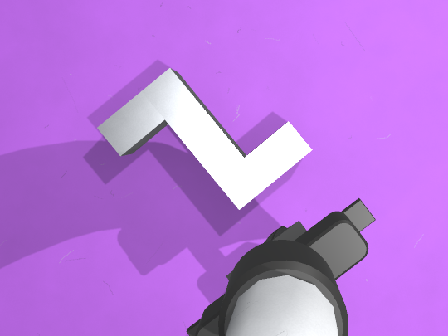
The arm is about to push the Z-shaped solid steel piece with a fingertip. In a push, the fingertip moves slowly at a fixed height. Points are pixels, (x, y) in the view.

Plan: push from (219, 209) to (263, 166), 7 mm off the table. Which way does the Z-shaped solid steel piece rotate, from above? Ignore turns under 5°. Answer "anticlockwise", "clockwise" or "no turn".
anticlockwise
